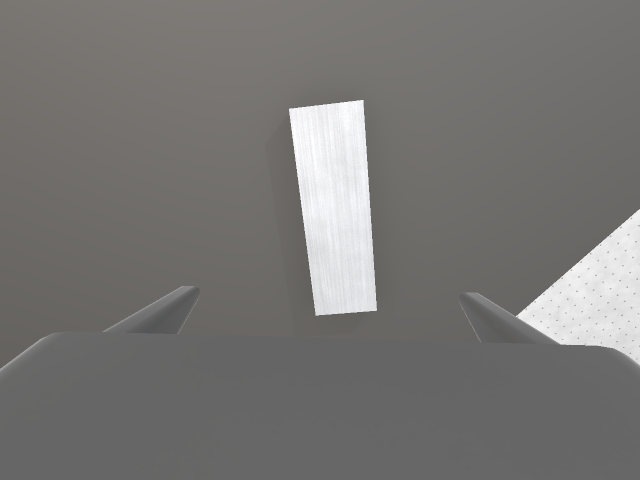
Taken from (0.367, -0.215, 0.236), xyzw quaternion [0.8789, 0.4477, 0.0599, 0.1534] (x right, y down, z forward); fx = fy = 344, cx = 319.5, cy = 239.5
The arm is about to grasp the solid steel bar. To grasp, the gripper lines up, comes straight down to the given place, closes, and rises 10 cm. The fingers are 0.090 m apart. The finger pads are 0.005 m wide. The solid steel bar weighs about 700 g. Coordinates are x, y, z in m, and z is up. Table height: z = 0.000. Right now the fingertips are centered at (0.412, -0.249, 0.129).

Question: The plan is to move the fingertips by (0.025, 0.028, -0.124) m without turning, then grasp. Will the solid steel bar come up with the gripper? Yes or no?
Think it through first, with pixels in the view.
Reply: Open fingertips: (318, 214) and (450, 216)
Their height above the table: 0.005 m
Way in: a finger hits the solid steel bar at (317, 215).
Answer: No

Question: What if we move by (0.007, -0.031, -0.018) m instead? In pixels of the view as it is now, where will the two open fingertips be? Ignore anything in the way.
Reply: (171, 322) and (384, 328)

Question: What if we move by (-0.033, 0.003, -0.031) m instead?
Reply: (178, 195) and (398, 199)
